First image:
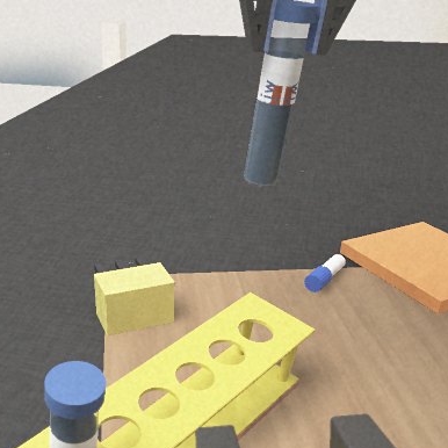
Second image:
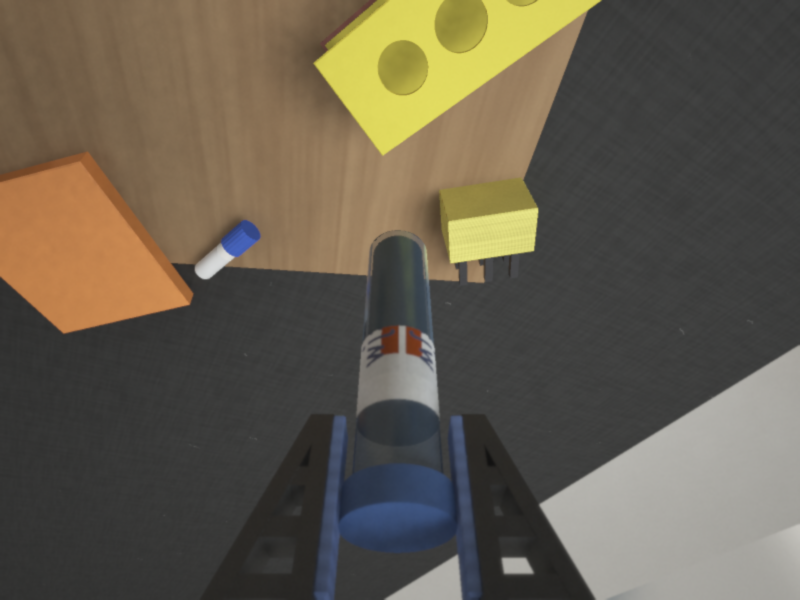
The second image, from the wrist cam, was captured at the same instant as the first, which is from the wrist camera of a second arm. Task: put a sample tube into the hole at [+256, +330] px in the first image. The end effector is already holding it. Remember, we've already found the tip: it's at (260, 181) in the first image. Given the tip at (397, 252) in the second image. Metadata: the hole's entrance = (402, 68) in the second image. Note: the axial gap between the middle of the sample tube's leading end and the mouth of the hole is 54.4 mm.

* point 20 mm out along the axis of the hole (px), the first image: (265, 292)
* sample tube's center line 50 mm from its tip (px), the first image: (284, 54)
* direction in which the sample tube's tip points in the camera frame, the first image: [-0.08, 0.85, 0.51]
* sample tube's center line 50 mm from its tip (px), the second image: (397, 424)
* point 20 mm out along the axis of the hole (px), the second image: (403, 85)
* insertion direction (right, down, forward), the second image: [0.00, -0.61, 0.79]
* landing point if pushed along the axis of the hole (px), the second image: (397, 167)
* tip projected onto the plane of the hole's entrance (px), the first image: (237, 287)

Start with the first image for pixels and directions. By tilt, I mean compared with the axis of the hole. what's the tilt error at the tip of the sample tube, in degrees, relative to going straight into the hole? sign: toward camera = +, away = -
+4.0°

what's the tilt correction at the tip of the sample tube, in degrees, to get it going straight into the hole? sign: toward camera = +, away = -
-4.0°

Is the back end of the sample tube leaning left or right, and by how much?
Left, 1.7°

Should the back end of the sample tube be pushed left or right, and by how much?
Right, 1.7°

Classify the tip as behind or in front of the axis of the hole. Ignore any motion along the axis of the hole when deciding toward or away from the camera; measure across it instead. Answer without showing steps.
behind

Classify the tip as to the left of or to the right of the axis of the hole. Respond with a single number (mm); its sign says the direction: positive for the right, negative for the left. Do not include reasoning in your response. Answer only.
-12.3

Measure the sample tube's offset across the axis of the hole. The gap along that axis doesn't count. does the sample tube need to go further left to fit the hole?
no

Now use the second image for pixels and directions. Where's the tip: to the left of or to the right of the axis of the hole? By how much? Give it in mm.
left, 2.6 mm

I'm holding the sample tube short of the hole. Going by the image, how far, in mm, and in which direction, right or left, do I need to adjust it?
2.6 mm, right
